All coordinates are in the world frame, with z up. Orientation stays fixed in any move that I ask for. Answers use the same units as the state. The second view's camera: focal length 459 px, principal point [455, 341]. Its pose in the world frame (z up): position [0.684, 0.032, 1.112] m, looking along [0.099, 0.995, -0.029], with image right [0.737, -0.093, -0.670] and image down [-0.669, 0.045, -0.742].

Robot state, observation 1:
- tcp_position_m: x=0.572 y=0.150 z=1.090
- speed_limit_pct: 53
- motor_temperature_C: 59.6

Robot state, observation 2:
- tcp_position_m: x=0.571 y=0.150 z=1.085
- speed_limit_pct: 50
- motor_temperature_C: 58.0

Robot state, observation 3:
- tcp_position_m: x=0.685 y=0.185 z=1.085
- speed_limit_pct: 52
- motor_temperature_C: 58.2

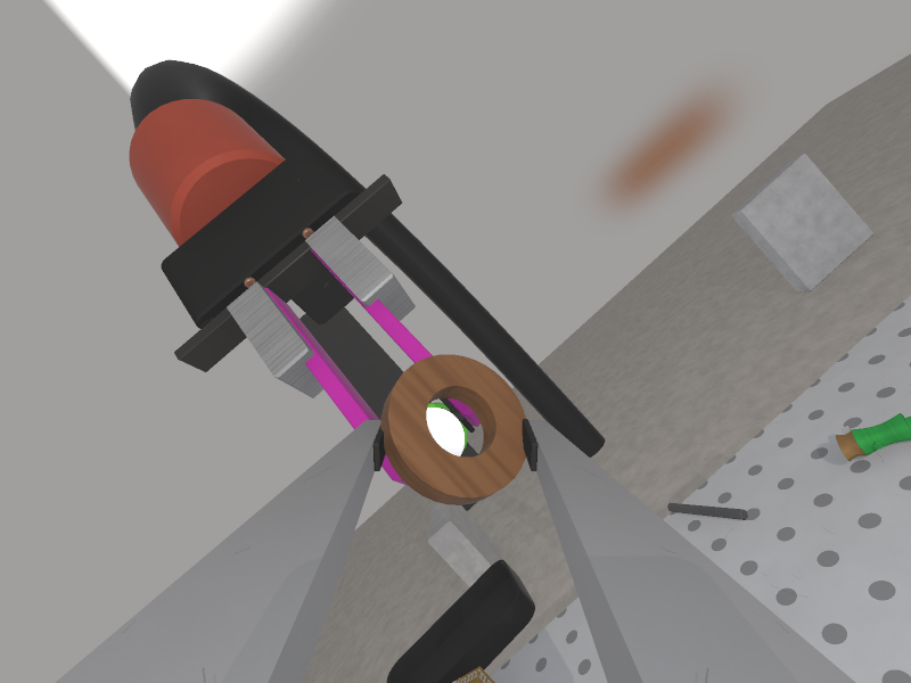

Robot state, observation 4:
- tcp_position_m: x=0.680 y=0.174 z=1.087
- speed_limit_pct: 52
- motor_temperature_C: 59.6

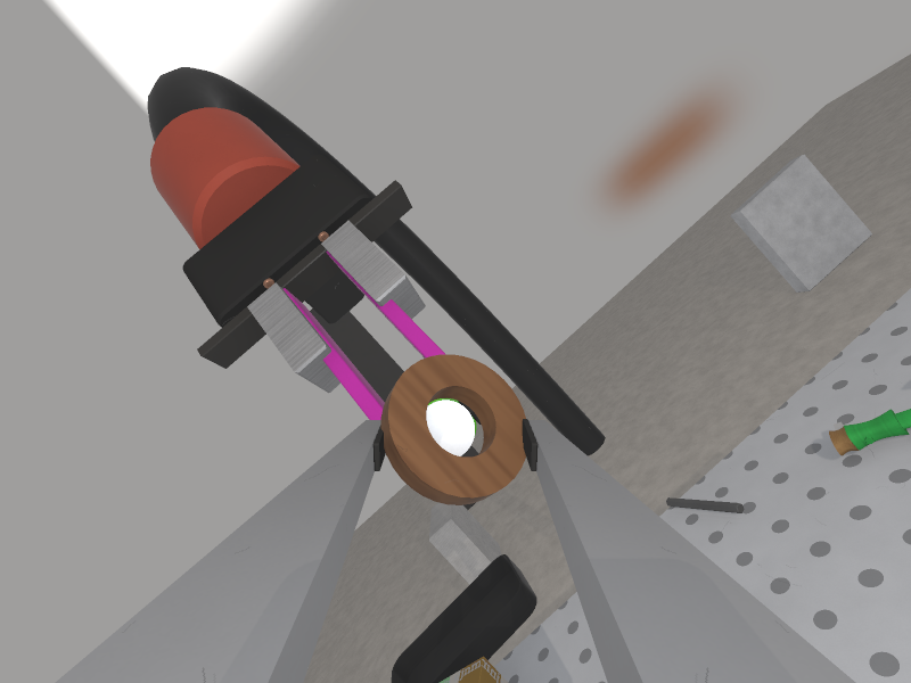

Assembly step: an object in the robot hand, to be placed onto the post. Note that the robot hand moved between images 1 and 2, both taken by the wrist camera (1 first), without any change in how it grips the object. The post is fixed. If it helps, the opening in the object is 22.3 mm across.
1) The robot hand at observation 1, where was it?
x=0.572 y=0.150 z=1.090
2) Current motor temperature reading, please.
59.6 C
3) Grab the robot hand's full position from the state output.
x=0.680 y=0.174 z=1.087
